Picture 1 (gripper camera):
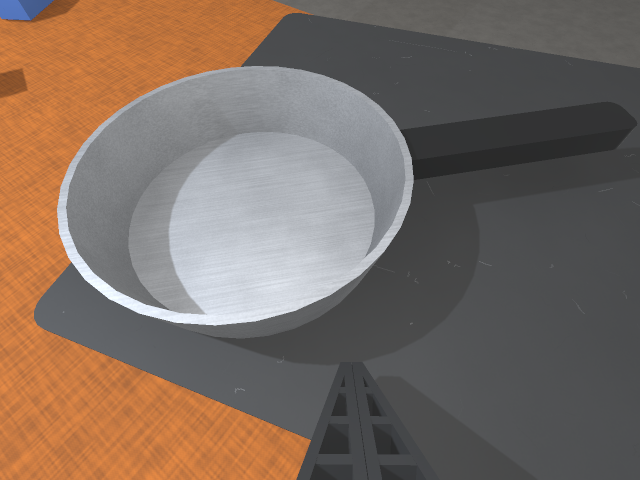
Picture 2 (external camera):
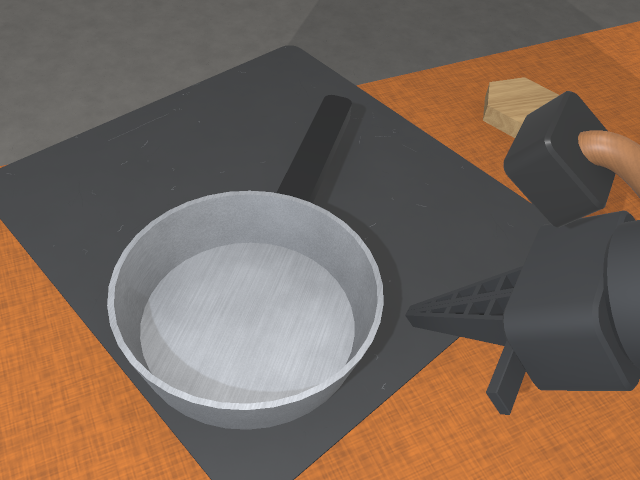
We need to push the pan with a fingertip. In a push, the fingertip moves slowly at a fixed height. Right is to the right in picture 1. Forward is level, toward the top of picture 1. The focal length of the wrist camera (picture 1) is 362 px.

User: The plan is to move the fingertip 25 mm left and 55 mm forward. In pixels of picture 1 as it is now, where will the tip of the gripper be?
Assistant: [292, 251]

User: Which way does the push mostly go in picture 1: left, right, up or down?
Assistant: up

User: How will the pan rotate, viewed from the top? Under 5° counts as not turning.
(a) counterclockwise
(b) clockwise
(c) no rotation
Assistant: c

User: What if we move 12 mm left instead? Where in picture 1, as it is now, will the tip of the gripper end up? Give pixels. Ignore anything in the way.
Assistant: [320, 374]

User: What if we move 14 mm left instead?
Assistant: [315, 373]
